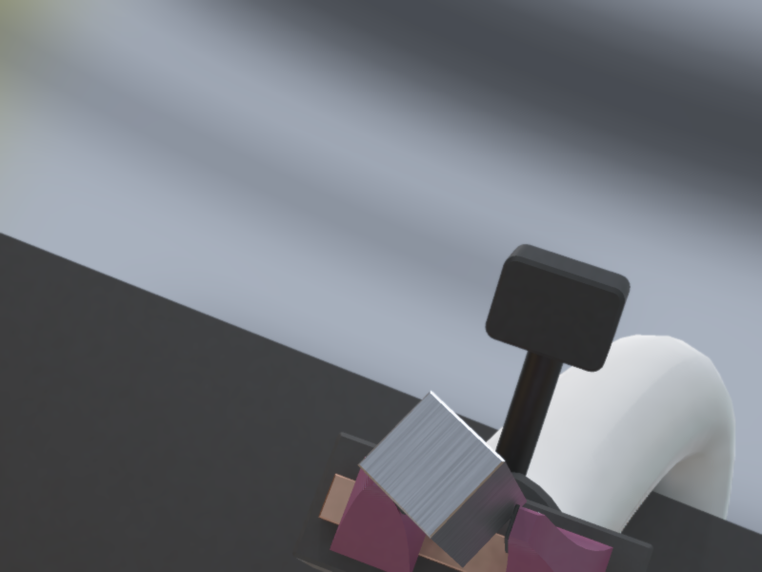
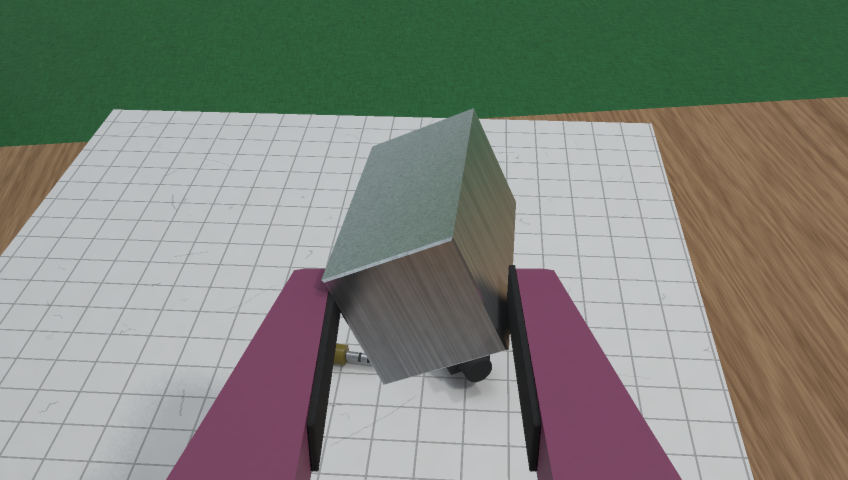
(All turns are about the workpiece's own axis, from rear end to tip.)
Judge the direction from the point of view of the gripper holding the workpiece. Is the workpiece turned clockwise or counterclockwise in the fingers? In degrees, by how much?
counterclockwise, 25 deg
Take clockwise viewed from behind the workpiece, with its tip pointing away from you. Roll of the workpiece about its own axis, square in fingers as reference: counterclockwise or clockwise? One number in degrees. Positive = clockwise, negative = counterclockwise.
-25
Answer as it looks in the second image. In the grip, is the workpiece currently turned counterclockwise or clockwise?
counterclockwise
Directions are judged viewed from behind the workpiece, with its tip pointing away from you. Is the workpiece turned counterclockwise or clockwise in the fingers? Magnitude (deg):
counterclockwise, 25 deg
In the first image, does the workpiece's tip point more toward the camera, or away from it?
toward
